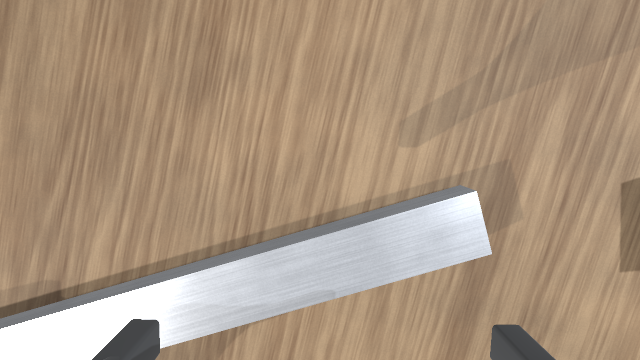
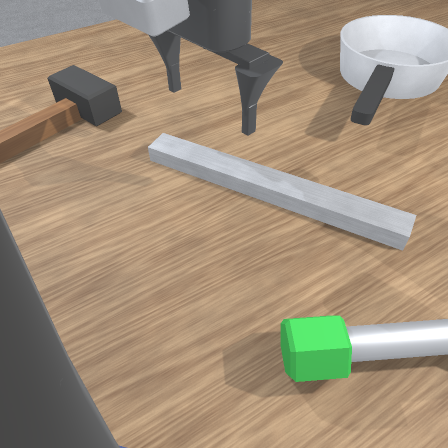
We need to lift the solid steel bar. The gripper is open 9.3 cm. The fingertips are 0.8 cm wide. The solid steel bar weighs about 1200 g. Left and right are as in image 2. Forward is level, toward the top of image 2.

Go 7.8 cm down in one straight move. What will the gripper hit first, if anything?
The solid steel bar
